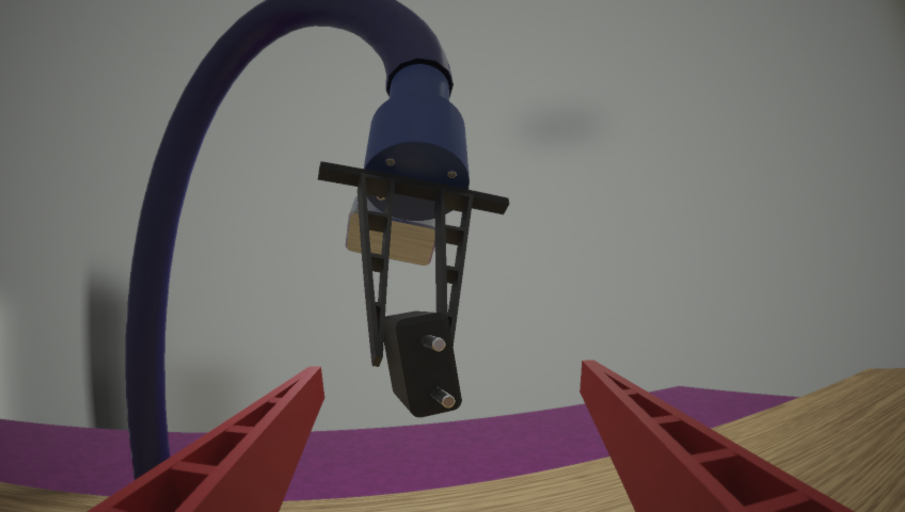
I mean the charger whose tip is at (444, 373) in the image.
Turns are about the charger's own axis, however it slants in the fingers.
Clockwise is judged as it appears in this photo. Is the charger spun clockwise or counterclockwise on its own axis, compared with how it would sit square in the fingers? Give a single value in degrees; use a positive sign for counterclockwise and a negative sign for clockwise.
17.5

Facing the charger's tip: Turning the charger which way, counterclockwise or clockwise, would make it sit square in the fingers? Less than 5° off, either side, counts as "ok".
Clockwise

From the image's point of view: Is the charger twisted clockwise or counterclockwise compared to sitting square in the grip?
Counterclockwise
